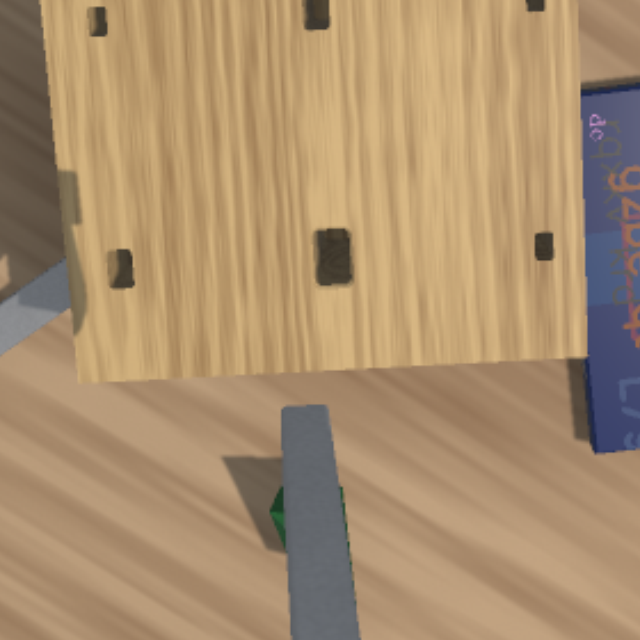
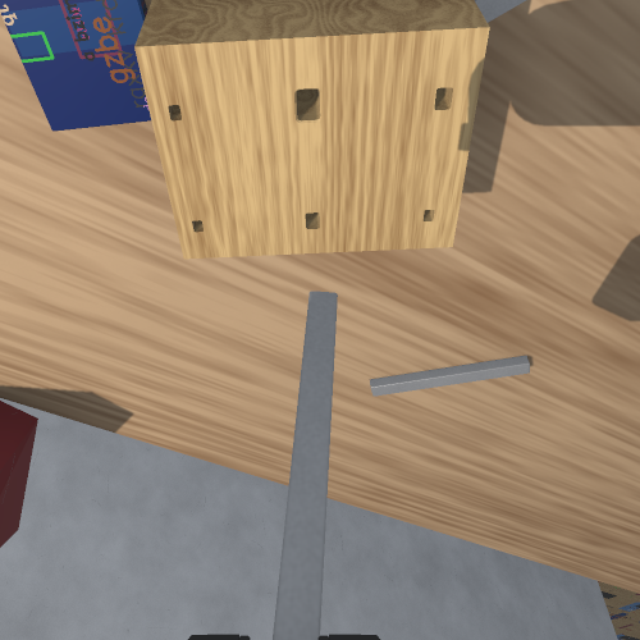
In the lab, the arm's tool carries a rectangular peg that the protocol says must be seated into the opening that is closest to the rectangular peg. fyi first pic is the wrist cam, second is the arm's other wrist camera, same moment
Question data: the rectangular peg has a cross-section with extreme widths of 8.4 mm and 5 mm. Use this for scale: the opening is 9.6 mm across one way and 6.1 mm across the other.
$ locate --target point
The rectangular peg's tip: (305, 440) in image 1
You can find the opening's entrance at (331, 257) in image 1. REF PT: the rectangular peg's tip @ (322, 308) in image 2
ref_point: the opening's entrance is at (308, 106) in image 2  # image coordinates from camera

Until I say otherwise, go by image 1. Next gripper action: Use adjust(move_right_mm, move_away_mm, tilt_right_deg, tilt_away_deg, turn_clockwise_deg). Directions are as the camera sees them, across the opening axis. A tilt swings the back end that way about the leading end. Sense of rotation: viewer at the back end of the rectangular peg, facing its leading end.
adjust(-0.1, -0.9, -7, -5, -3)
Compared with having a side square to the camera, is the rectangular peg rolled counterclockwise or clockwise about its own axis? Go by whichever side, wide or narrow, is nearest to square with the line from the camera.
clockwise
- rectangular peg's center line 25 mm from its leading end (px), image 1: (320, 598)
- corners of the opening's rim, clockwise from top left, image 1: (311, 230), (348, 228), (351, 284), (315, 286)
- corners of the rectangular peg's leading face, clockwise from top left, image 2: (309, 289), (337, 292), (335, 326), (308, 324)
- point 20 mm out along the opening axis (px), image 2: (311, 151)
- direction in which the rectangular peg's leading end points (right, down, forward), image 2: [0.11, -0.56, 0.82]
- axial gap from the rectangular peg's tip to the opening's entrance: 68.4 mm
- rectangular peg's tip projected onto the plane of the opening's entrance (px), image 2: (308, 102)
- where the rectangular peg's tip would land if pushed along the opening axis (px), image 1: (331, 263)
